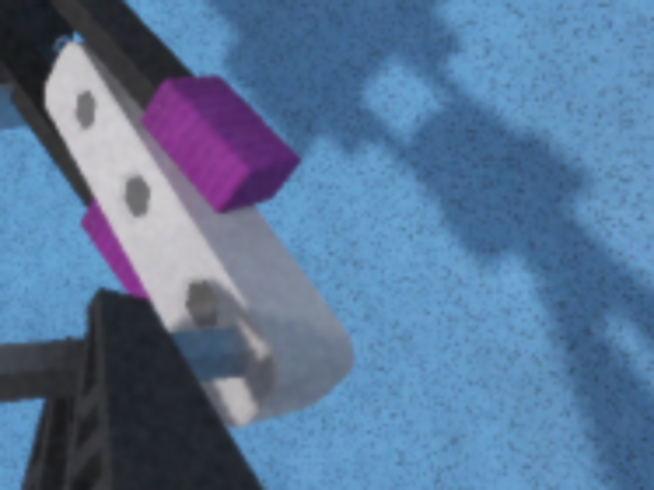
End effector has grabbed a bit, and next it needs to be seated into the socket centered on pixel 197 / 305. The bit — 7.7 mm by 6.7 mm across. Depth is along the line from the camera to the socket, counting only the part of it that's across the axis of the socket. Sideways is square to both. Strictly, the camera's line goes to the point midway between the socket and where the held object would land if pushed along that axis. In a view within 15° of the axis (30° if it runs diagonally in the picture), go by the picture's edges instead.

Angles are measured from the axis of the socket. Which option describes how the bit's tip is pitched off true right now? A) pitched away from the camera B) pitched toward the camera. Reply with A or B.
B
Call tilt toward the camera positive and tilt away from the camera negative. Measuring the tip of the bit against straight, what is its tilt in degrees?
+2.3°
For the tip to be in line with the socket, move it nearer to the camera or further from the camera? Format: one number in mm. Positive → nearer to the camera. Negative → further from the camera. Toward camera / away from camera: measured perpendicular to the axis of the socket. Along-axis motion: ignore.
-5.7
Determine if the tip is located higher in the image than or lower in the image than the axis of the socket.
Lower
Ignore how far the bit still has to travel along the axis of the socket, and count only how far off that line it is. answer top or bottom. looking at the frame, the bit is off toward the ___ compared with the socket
bottom
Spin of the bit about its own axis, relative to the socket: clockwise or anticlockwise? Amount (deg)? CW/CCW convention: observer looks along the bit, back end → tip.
0.0°
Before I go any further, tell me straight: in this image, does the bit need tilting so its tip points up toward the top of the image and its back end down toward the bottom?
Yes
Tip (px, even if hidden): (233, 352)
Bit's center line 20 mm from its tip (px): (117, 362)
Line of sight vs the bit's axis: 49.5°
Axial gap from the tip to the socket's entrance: 0.5 mm
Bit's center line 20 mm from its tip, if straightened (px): (123, 376)
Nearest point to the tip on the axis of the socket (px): (195, 305)
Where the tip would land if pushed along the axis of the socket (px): (235, 351)
